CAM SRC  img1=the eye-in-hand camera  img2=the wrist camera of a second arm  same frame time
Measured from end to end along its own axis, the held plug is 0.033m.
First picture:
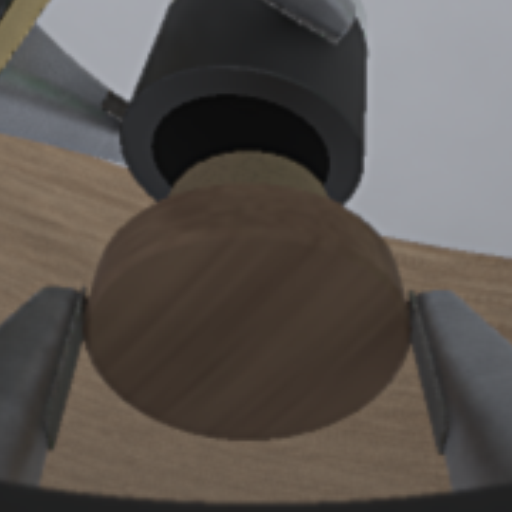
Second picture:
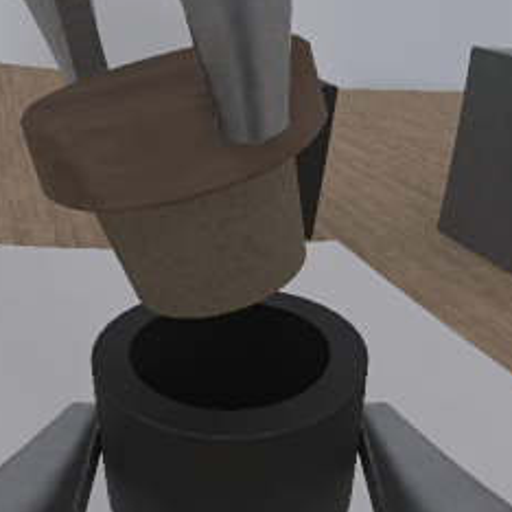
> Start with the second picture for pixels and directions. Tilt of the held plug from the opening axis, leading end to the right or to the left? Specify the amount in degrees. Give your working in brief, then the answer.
Leading end at [220, 269]
30 mm back along its center line: [168, 93]
If it were straight, that would be at [220, 86]
The difference has a component of 51.9 px to the left
At about 6.79 px/mm, that's 51.9 / 6.79 = 7.6 mm
Its tail end leans asin(7.6 / 30) = 15° that way, so its leading end points to the right
Final answer: right, 15 degrees
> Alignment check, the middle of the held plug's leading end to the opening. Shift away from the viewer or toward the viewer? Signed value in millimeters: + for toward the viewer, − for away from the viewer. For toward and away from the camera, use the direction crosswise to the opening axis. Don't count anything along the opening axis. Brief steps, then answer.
The second picture: leading end at [220, 269], opening at [229, 349]
The first picture: leading end at [248, 218], opening at [239, 160]
Let g be the gap along the axis, d the offset away from the second picture's camera, and s the offset to the right in the second picture
s ≈ -1.4 mm
In the second picture it looks 13.1 mm out along the axis: 0.82 g + 0.57 d = 13.1
In the first picture it looks 3.5 mm across the axis (right is positive): 0.91 d - 0.41 s = 3.5
Solving: g = 13.7 mm, d = 3.2 mm
Final answer: +3.2
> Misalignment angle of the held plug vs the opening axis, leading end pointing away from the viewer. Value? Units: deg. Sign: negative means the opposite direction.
+1
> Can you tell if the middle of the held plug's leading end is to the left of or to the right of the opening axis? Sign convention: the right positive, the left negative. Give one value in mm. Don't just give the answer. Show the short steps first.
Leading end at [220, 269], opening at [229, 349]
Gap along the axis ≈ 13.7 mm
Pushed straight in, it lands at [221, 338]
Its miss has a component of 8.5 px to the left
Scale that way ≈ 6.16 px/mm
Offset = 8.5 / 6.16 = 1.4 mm
Final answer: -1.4
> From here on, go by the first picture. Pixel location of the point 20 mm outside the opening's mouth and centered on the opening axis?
[221, 241]
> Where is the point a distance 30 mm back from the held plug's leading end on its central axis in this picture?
[247, 336]
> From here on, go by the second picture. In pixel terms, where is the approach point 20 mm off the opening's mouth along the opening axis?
[229, 242]
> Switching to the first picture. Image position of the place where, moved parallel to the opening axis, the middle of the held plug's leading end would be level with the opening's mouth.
[258, 164]
